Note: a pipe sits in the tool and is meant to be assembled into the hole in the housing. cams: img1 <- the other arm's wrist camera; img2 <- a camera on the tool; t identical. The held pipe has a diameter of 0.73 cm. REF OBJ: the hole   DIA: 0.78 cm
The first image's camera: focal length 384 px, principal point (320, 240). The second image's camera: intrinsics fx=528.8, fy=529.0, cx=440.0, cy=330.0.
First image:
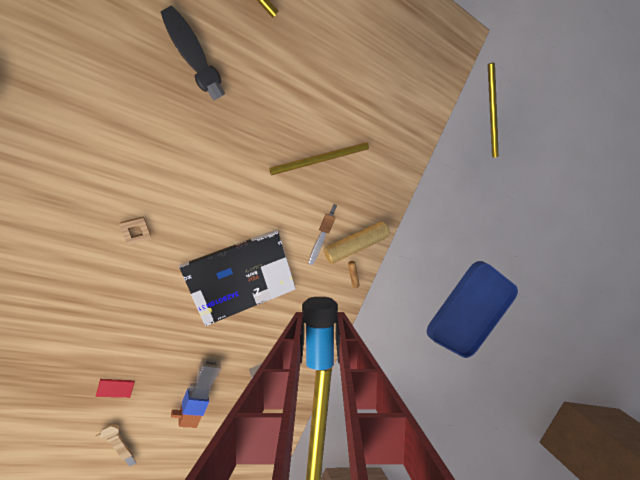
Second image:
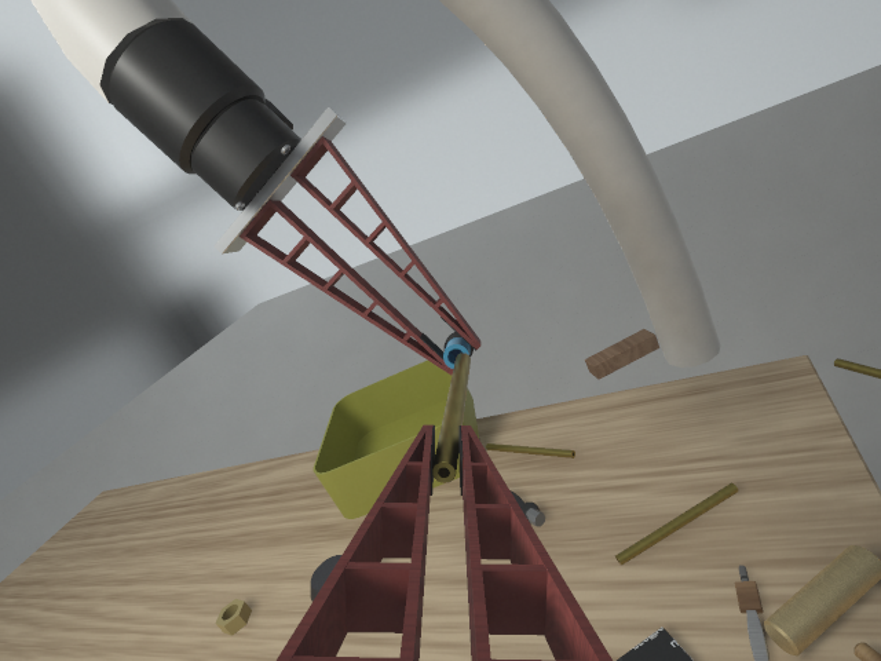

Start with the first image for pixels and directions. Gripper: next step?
Tilt the pipe's back end 5.0° right and 4.2° towards the camera, pivoting on its leading end. Move the pipe 1.9 mm left and 3.1 mm towards the camera. Then slide it straight in.
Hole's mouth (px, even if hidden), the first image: (320, 363)
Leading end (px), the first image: (324, 367)
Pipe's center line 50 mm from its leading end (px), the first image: (314, 461)
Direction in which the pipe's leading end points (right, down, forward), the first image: [0.09, -0.98, -0.19]
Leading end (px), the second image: (463, 360)
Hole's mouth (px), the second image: (456, 356)
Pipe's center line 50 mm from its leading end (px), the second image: (455, 403)
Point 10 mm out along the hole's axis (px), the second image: (454, 361)
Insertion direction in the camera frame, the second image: [0.09, -0.17, 0.98]
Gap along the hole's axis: 3.1 mm
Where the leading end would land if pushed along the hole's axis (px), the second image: (463, 358)
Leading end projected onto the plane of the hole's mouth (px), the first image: (324, 360)

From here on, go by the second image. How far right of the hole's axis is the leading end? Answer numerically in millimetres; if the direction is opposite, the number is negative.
3.6

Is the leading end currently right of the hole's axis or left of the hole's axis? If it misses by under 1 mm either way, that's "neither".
Right
